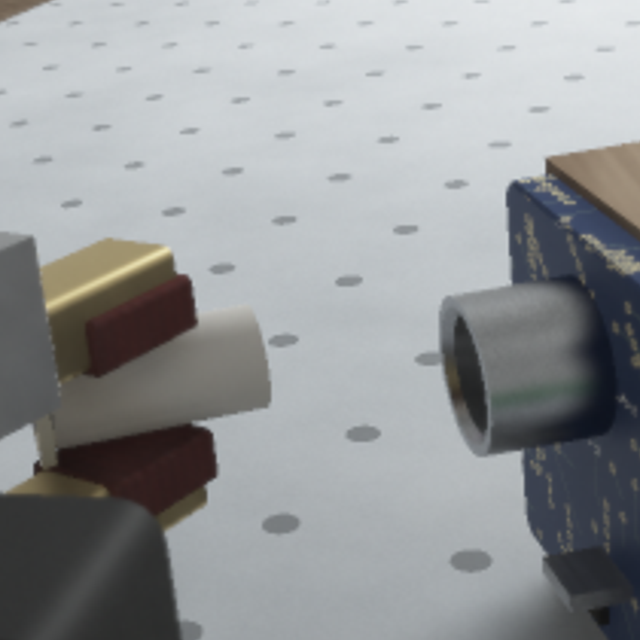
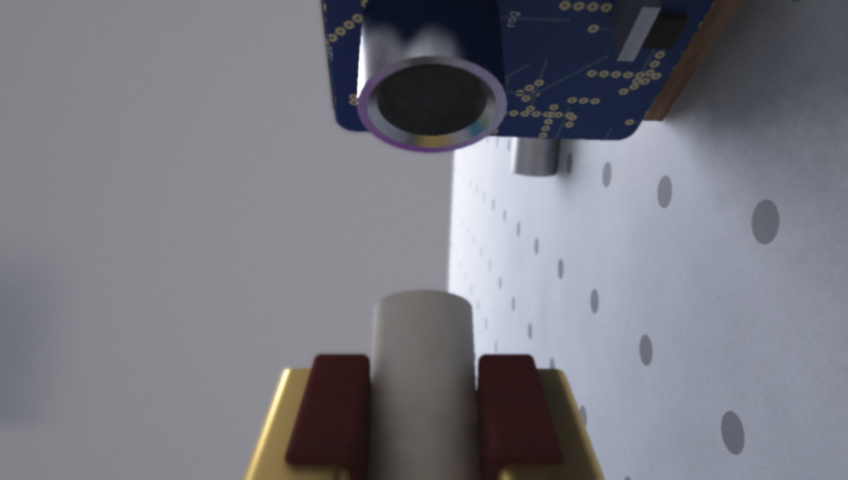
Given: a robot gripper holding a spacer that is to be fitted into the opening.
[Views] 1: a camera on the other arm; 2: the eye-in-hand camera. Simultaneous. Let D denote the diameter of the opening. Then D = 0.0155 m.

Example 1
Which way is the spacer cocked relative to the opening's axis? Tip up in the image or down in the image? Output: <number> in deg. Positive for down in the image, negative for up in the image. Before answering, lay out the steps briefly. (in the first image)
Tip at (257, 355)
20 mm back along its center line: (113, 383)
If it were straight, that would be at (113, 380)
The difference has a component of 2.9 px down in the image
At about 7.41 px/mm, that's 2.9 / 7.41 = 0.4 mm
Its tail end leans asin(0.4 / 20) = 1° that way, so its tip points up in the image
=> -1
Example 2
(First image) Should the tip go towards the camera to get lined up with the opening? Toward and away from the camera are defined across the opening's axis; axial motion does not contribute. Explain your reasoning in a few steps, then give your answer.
The first image: tip at (257, 355), opening at (463, 376)
The second image: tip at (423, 310), opening at (431, 109)
Let g be the gap along the axis, d the offset away from the first image's camera, and s the offset downward in the first image
s ≈ -7.4 mm
In the first image it looks 26.6 mm out along the axis: 0.97 g + 0.25 d = 26.6
In the second image it looks 28.7 mm out along the axis: 0.78 g + 0.59 d - 0.23 s = 28.7
Solving: g = 23.7 mm, d = 14.4 mm
=> Yes
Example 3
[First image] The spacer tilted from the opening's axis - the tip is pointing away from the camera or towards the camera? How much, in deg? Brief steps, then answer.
If it were straight, the spacer would be seen about 82° from end-on
It's seen about 80° from end-on
Its tail end leans 82 - 80 = 2° towards the camera, so its tip points away from the camera
=> Away, 2°
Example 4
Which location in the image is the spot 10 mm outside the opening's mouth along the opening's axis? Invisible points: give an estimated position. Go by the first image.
(387, 389)
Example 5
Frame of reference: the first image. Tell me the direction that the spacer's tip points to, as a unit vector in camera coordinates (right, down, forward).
[0.98, -0.18, 0.10]
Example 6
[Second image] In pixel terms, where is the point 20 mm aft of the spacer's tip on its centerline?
(424, 453)
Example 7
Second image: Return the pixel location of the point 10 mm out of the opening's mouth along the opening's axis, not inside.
(432, 169)
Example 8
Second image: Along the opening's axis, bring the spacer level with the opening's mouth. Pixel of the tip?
(423, 173)
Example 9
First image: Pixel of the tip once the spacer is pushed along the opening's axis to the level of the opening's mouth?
(425, 326)
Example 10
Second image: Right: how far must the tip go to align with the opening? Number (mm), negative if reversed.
+1.4
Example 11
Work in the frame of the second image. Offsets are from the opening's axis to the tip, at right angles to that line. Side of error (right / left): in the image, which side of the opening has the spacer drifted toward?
Left
